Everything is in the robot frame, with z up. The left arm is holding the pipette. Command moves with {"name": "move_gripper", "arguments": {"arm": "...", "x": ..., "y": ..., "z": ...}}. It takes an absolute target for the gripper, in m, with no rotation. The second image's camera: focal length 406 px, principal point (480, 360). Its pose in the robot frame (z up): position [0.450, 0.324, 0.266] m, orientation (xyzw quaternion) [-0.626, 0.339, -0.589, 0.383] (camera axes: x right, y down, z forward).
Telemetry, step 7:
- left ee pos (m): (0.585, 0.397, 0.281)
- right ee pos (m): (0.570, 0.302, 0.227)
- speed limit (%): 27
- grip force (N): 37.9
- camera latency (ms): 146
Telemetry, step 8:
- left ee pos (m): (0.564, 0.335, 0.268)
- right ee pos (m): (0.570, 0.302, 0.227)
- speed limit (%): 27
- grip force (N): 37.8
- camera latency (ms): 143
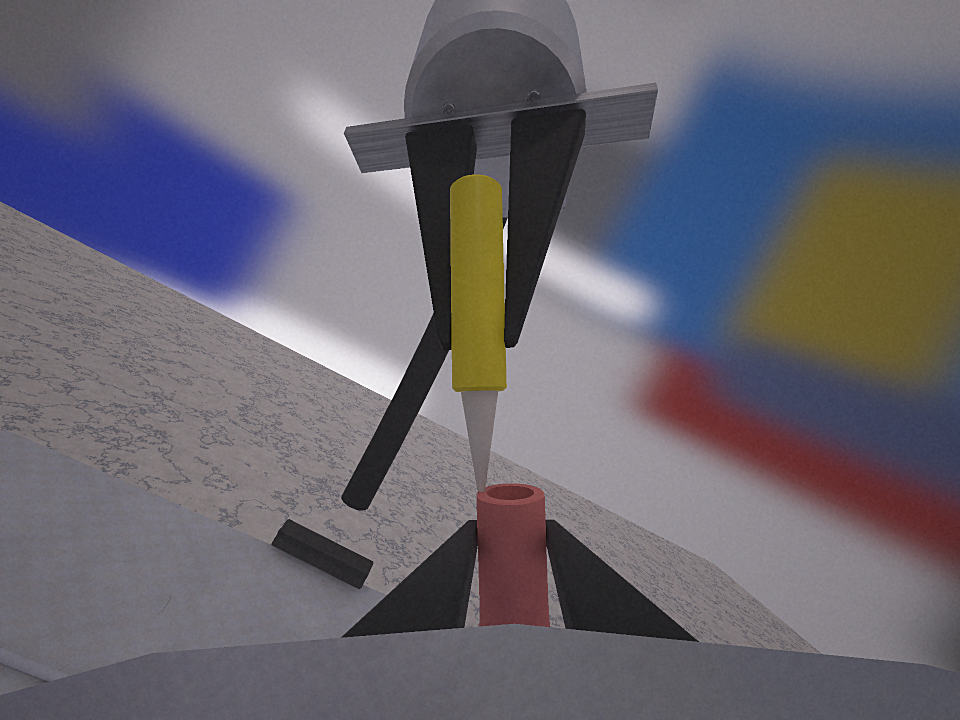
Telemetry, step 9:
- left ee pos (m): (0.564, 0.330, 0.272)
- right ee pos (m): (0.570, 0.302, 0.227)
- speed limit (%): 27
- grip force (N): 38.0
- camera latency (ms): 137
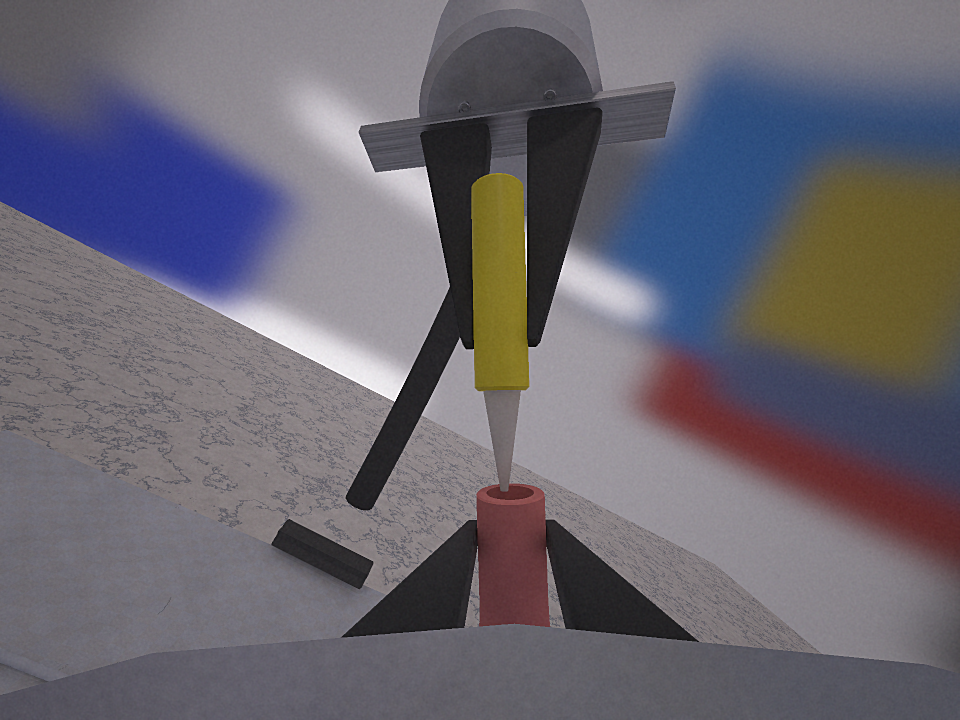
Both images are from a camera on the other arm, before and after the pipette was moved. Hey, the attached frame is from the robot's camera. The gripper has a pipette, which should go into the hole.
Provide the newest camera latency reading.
137 ms
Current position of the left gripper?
(0.564, 0.330, 0.272)
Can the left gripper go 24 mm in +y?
{"name": "move_gripper", "arguments": {"arm": "left", "x": 0.564, "y": 0.354, "z": 0.272}}
